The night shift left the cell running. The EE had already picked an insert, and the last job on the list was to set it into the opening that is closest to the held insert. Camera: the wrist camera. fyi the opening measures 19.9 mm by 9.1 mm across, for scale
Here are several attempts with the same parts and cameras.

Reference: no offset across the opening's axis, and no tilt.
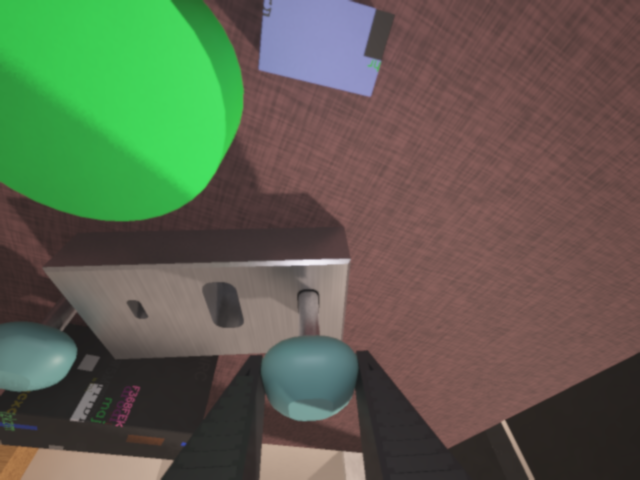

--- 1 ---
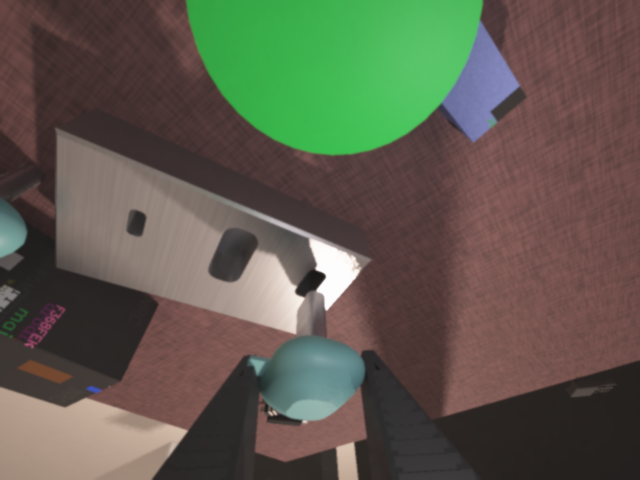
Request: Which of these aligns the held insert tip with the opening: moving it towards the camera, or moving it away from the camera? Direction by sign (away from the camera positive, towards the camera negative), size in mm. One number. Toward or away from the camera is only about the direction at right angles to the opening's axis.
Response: -3
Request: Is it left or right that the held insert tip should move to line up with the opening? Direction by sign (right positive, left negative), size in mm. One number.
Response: 0
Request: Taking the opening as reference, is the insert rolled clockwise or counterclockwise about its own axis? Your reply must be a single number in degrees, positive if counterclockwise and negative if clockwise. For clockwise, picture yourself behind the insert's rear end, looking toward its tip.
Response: +6.1
